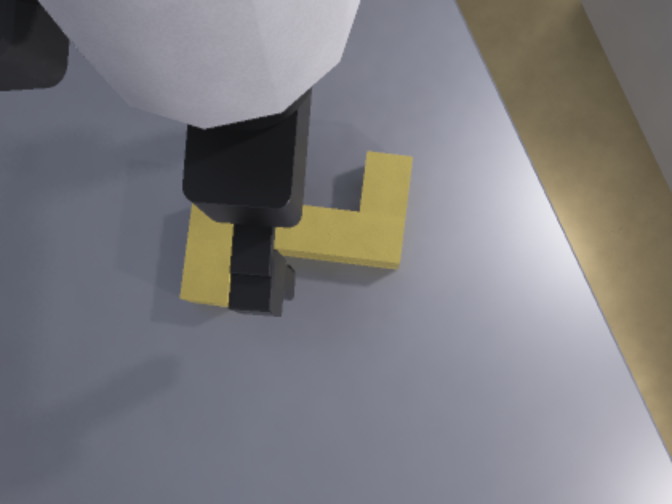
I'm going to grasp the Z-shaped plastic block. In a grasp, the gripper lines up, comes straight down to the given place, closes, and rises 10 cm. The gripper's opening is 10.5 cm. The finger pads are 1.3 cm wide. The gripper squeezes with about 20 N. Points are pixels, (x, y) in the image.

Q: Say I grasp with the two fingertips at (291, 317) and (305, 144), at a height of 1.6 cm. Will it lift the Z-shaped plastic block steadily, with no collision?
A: Yes.
